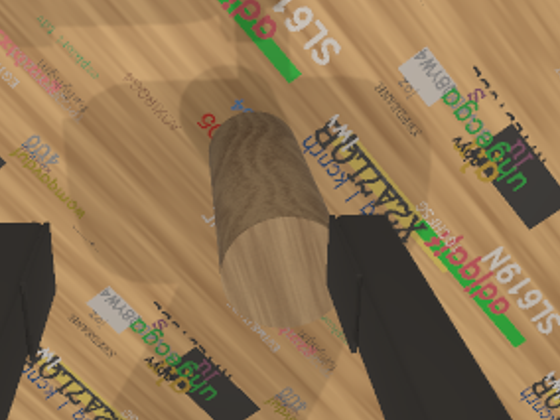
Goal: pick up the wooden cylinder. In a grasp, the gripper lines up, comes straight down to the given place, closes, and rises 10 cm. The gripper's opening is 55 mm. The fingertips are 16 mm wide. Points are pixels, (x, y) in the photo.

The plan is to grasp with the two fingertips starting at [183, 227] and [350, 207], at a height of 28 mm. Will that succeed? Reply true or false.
true
